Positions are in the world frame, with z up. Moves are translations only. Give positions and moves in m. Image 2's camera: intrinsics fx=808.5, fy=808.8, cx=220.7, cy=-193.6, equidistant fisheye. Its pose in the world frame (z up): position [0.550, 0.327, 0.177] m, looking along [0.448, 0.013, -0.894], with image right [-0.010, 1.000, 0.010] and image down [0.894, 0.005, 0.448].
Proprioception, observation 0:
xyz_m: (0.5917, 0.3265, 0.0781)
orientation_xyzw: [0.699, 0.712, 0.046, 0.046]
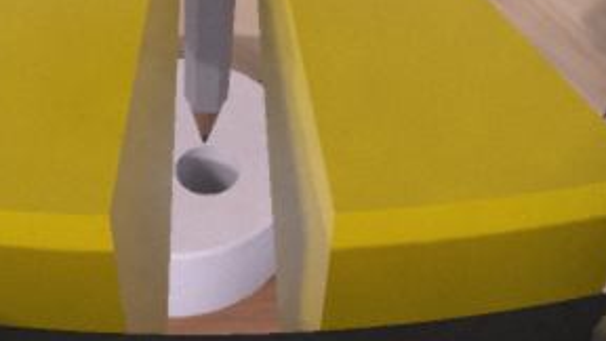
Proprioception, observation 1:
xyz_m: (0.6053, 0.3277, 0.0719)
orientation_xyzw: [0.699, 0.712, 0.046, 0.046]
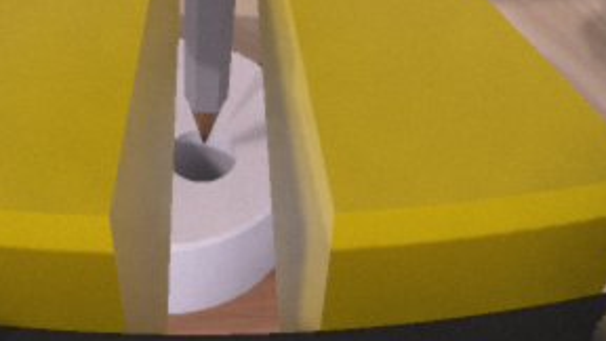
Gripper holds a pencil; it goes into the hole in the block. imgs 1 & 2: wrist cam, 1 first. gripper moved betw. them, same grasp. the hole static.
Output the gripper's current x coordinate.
0.6053

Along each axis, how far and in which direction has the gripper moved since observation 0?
(0.0136, 0.0012, -0.0062)

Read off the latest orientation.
[0.699, 0.712, 0.046, 0.046]

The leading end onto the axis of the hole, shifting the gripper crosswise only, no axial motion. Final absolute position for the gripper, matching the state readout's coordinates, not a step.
(0.6053, 0.3271, 0.0716)
